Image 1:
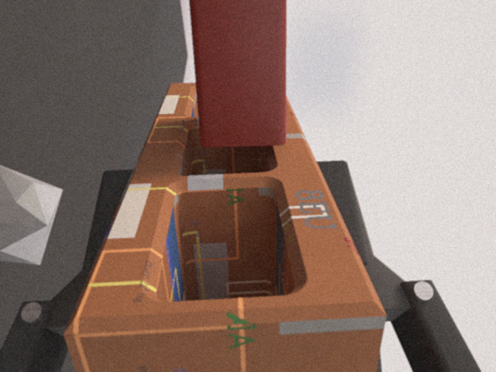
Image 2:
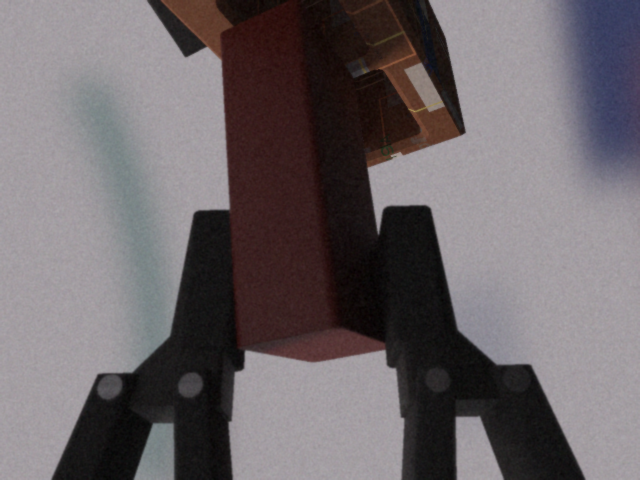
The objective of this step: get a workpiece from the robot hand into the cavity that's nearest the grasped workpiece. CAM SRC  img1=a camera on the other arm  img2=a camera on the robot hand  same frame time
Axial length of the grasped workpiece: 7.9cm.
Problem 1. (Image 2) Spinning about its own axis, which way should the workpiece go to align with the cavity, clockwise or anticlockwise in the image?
It should go anticlockwise.

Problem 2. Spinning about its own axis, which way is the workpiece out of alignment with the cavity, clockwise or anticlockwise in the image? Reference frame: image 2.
It's out clockwise.

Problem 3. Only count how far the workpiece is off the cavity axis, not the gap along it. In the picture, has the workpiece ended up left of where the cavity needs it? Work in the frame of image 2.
Yes

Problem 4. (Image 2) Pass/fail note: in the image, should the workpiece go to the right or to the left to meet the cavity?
To the right

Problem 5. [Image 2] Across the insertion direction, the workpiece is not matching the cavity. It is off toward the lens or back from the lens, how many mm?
Back from the lens, 7.2 mm.

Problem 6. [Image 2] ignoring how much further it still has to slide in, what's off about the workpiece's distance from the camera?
it's too far

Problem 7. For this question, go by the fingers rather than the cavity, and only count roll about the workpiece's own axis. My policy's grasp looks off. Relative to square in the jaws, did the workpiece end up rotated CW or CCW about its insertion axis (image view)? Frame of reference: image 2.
CCW

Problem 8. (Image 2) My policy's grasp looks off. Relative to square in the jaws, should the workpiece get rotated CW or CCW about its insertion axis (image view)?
CW

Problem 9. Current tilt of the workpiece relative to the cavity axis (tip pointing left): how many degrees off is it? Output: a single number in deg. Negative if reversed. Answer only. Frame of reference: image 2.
3

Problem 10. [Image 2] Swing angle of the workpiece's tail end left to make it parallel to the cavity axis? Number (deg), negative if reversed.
3

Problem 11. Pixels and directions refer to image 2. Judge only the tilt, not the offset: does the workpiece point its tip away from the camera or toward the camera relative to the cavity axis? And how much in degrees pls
toward, 5 degrees

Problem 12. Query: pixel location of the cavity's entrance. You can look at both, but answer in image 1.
(224, 141)

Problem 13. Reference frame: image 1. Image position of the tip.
(244, 128)

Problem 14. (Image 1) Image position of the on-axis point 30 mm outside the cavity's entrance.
(218, 35)

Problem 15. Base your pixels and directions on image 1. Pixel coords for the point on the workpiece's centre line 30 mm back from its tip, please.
(240, 22)

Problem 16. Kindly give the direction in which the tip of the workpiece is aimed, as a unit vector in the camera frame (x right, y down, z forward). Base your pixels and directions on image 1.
[0.03, 0.92, 0.39]

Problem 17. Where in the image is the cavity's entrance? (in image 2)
(301, 31)

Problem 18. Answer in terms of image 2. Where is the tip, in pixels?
(291, 58)

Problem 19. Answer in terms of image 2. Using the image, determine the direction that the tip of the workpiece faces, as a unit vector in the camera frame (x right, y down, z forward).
[-0.11, -0.93, 0.35]

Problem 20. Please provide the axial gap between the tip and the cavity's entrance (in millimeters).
2.2 mm

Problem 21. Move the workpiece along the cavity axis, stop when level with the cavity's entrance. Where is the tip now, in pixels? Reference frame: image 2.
(291, 52)

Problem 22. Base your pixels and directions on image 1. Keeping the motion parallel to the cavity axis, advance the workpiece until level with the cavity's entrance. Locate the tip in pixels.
(244, 135)

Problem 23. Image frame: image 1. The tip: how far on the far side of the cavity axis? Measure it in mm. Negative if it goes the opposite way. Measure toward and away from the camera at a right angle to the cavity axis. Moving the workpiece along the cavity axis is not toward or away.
4.9

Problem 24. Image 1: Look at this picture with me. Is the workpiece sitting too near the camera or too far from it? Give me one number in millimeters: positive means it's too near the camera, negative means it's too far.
-4.9 mm
